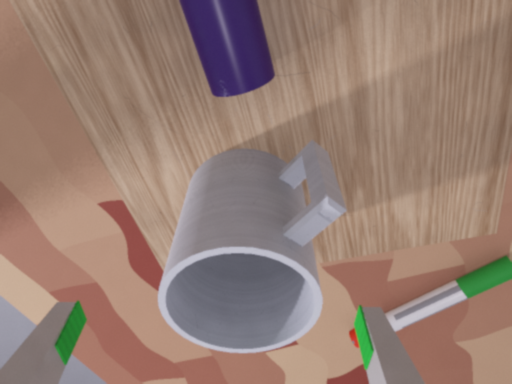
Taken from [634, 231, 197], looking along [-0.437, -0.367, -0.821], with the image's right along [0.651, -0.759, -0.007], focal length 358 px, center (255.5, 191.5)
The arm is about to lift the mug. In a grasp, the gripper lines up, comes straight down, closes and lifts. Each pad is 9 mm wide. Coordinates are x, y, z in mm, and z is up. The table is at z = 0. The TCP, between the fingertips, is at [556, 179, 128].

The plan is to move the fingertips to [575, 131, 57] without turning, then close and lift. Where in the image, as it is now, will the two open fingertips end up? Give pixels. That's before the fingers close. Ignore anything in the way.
[249, 211] and [417, 213]

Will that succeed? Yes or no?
No

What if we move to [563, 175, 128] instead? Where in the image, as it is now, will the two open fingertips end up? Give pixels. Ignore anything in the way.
[104, 304] and [381, 308]
